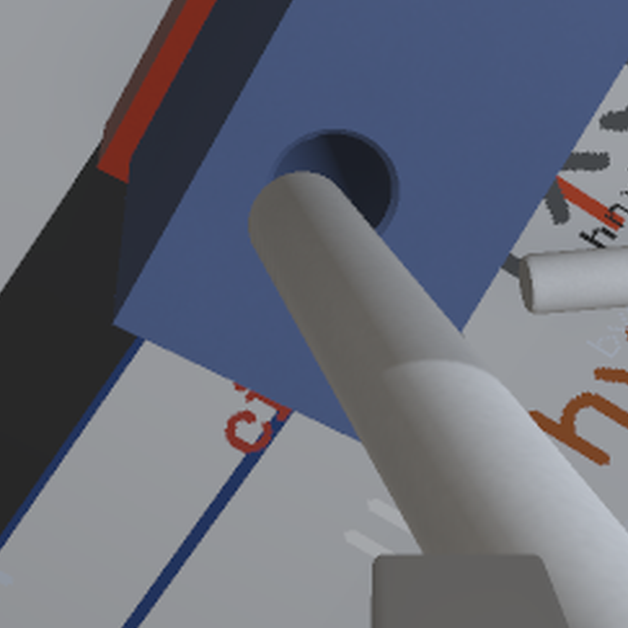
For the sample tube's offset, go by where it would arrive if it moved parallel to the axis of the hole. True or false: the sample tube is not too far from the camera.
True

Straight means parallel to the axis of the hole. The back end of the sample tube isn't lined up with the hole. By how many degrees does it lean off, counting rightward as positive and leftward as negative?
+7.8°

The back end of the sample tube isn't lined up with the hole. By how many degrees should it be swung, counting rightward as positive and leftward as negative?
-7.8°

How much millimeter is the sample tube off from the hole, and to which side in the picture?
4.4 mm to the left

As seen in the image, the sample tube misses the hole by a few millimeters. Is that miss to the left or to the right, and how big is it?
To the left, 4.4 mm
